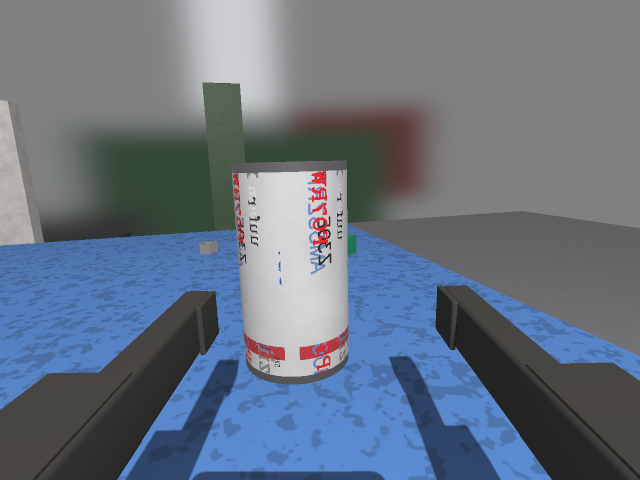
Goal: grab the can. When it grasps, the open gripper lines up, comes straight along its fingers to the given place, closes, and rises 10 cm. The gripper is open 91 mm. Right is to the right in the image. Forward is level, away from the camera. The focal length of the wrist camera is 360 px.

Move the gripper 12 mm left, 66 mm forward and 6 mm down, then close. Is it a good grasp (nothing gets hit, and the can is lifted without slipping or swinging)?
Yes.
